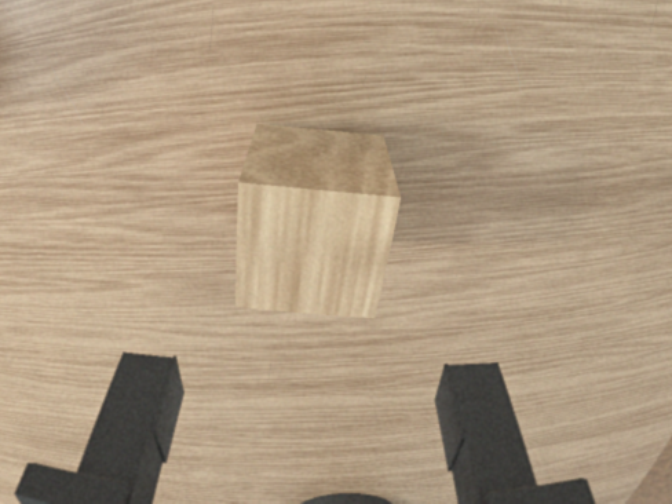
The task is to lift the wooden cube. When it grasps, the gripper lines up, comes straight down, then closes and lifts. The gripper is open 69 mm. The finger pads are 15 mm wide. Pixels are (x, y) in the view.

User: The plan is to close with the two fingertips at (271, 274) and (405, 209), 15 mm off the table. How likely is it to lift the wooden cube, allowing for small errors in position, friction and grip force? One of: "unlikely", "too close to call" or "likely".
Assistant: unlikely
